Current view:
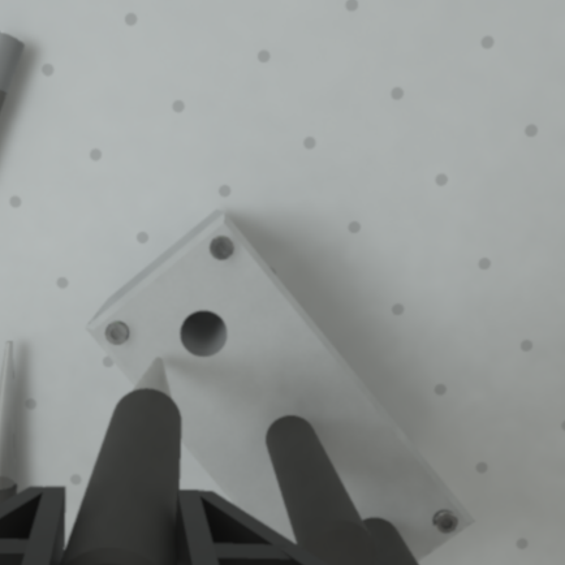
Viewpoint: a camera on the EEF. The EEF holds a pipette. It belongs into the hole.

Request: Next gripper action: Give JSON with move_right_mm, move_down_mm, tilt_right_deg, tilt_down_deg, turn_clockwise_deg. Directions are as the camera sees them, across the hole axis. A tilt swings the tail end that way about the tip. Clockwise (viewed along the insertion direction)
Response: {"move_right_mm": 10.2, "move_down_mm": -5.7, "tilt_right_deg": 0, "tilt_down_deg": 0, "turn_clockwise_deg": 0}

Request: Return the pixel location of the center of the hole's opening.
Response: x=203, y=333

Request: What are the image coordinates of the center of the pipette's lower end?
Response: x=158, y=361

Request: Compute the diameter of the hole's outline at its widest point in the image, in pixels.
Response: 47 px

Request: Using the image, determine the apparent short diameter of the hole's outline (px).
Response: 46 px

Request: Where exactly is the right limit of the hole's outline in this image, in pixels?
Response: x=227, y=334

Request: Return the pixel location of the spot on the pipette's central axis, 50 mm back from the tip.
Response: x=144, y=432

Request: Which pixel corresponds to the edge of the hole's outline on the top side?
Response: x=203, y=310

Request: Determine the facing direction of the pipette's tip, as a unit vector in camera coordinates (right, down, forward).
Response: [0.05, -0.14, 0.99]

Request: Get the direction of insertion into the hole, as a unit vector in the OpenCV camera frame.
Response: [0.05, -0.14, 0.99]

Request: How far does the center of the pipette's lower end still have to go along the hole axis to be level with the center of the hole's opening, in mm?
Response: Can't tell exactly when looking along the axis: about 0 to 12 mm. A look from the side would settle it.

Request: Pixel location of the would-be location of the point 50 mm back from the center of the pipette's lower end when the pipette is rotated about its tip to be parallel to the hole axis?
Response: x=144, y=432

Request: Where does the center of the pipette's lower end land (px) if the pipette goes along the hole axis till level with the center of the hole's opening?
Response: x=158, y=357
